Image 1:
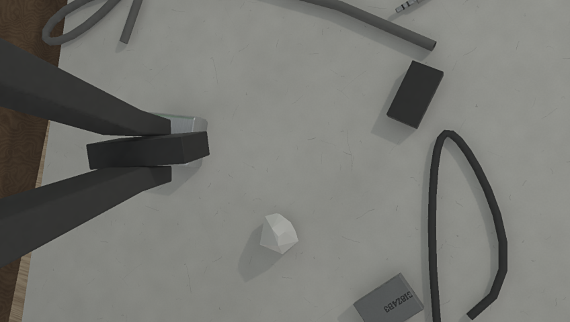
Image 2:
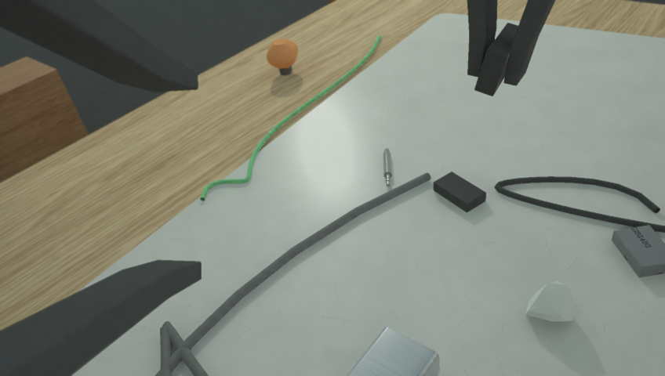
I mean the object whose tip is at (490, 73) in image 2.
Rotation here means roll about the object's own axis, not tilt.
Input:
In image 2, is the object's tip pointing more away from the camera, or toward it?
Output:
Toward

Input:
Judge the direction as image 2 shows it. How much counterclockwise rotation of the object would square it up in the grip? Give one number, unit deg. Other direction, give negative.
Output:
+7.6
